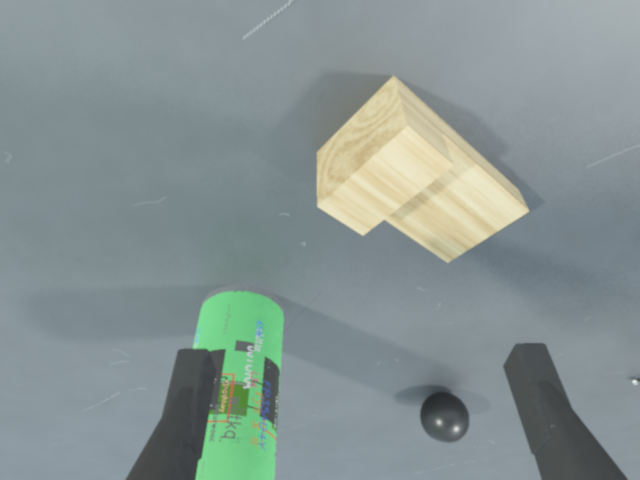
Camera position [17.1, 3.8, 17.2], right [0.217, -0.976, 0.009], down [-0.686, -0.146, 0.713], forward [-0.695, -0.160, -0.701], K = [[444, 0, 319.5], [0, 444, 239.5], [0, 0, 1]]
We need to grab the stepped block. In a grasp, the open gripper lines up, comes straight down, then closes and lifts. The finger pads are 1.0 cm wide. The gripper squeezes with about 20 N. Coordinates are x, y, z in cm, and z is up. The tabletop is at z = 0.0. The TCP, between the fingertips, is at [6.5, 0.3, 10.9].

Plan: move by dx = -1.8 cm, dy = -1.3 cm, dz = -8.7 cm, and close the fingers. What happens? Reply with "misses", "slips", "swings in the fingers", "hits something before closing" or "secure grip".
slips

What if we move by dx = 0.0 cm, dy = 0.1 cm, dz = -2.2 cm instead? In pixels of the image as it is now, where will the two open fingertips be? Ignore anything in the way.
[222, 295] and [484, 291]

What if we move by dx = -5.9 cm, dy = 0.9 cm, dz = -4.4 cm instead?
[202, 333] and [390, 330]

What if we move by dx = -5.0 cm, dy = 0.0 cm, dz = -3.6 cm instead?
[221, 342] and [419, 339]

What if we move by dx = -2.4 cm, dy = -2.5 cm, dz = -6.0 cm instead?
[294, 265] and [489, 262]
